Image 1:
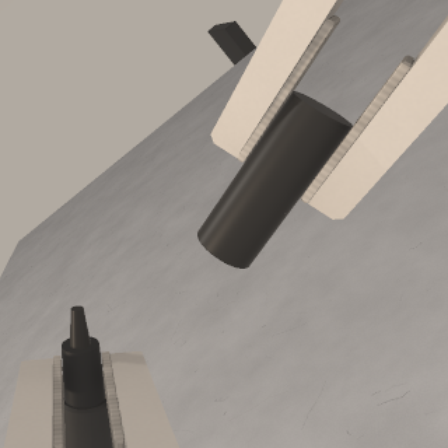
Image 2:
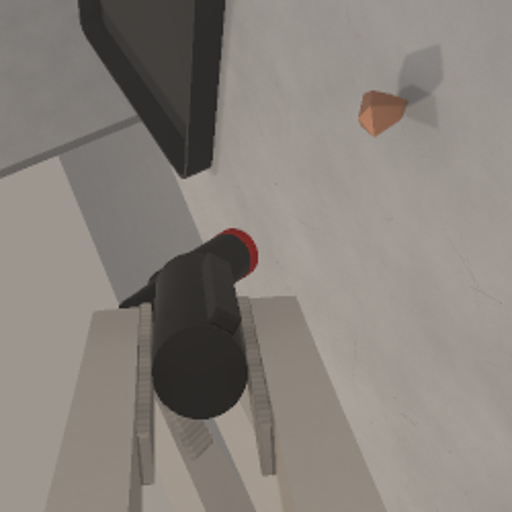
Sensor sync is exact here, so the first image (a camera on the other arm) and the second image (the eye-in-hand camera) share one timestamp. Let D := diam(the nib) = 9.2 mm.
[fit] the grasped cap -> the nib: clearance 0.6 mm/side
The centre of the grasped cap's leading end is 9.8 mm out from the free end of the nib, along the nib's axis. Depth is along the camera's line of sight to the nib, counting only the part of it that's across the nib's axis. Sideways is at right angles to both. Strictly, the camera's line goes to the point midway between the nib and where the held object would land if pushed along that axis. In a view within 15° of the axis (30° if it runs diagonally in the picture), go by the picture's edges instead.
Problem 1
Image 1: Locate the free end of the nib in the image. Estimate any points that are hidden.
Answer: (77, 308)
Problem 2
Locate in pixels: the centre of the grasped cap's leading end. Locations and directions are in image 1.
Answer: (222, 249)
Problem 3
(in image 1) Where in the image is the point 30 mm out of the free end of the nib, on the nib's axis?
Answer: (65, 171)
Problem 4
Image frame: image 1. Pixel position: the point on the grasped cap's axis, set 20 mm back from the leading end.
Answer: (276, 173)
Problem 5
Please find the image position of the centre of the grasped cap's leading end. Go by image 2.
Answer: (193, 288)
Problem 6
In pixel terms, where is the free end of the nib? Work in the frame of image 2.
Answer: (109, 334)
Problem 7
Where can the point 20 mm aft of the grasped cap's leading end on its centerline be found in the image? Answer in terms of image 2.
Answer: (196, 331)
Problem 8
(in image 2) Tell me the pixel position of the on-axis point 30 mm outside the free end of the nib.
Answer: (4, 402)
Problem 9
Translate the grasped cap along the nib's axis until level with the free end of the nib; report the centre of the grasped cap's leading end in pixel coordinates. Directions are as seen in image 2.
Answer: (221, 269)
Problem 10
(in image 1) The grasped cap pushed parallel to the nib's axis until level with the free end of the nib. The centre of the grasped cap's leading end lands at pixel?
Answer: (224, 292)
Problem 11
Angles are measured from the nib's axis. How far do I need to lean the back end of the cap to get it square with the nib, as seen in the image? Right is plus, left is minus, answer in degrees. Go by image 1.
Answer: -32°
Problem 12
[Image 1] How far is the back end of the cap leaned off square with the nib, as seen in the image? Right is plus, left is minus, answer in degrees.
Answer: 32°
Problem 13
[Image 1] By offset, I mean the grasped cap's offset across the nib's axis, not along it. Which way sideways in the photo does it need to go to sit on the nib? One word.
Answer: left
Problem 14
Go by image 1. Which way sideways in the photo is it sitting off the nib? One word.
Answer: right
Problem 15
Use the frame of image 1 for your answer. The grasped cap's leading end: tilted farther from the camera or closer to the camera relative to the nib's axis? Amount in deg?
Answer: 11 degrees farther
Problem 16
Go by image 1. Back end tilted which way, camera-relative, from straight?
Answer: Toward the camera.
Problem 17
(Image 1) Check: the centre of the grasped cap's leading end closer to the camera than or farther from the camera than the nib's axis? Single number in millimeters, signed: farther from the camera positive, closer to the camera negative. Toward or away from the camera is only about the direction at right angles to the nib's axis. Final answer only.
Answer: +6.0
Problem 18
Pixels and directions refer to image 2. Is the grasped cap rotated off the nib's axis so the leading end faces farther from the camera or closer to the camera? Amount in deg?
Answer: 30 degrees farther
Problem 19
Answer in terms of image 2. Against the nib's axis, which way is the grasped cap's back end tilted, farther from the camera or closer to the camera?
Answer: Closer
